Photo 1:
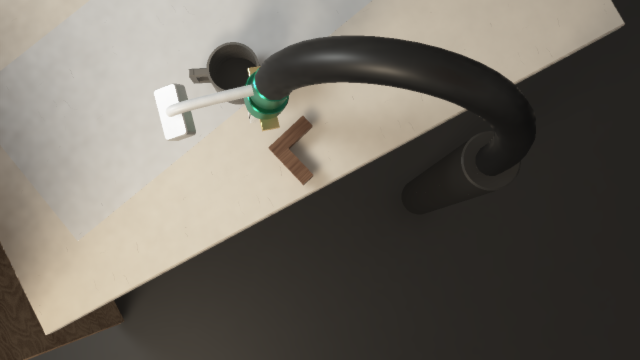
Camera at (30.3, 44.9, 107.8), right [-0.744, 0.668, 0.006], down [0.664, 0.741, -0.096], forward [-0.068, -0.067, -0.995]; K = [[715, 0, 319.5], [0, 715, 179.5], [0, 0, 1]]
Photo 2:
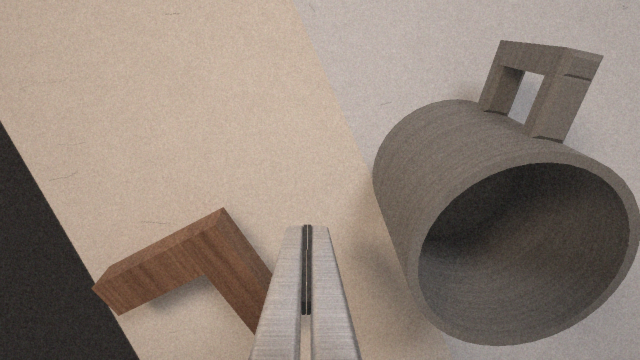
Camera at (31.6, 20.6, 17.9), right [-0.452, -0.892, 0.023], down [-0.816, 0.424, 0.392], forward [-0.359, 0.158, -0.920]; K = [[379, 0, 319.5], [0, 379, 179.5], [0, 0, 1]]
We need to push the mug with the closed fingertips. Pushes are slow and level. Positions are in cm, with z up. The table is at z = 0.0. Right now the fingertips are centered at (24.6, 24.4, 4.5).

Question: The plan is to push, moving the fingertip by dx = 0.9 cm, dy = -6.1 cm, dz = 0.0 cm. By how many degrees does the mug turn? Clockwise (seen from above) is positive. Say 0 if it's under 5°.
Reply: 24

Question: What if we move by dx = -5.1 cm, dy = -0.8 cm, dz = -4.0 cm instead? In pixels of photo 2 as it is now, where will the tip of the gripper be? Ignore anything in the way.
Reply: (362, 258)

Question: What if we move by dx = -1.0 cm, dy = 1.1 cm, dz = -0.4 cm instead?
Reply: (294, 253)
